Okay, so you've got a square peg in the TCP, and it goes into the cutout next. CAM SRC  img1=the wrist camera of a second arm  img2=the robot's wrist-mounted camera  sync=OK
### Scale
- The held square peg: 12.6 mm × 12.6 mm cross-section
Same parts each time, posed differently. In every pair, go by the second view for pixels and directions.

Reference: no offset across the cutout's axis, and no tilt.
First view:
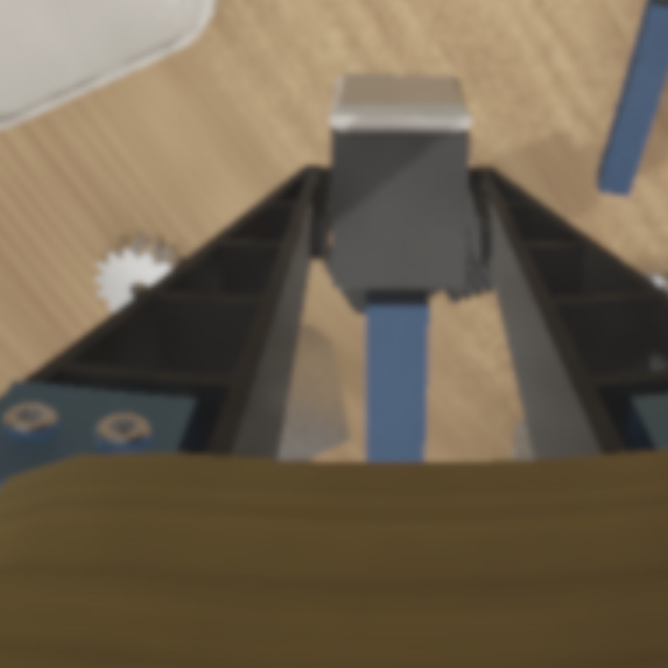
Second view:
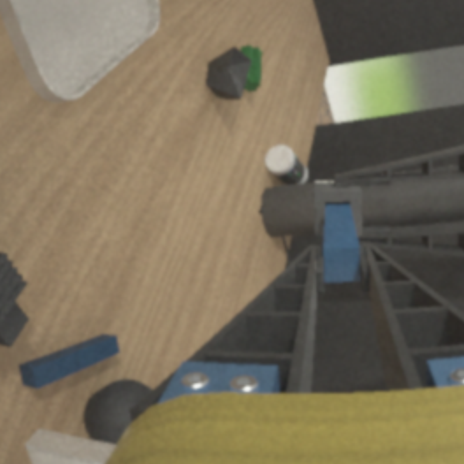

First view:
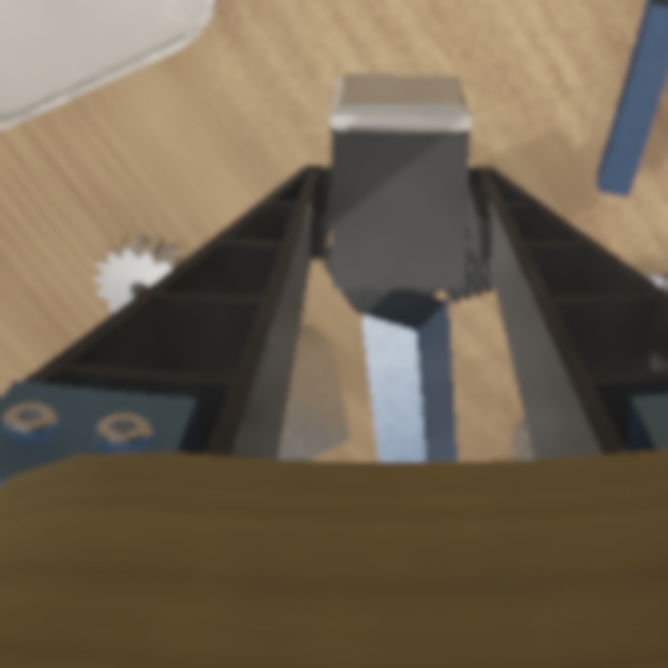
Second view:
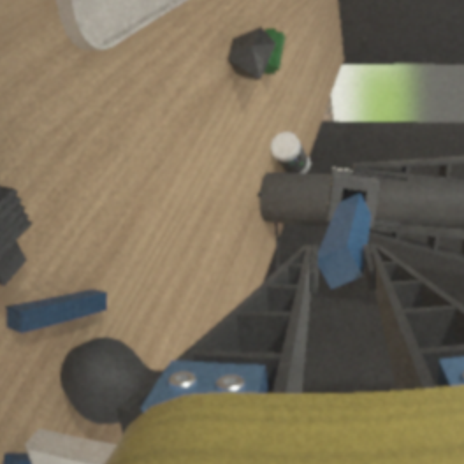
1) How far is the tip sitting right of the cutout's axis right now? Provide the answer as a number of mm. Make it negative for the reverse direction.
0

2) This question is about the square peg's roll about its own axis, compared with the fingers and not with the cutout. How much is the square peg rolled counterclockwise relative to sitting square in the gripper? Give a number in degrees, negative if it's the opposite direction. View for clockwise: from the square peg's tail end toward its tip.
26

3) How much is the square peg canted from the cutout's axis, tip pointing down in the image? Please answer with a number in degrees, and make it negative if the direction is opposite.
-4
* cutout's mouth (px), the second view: [353, 201]
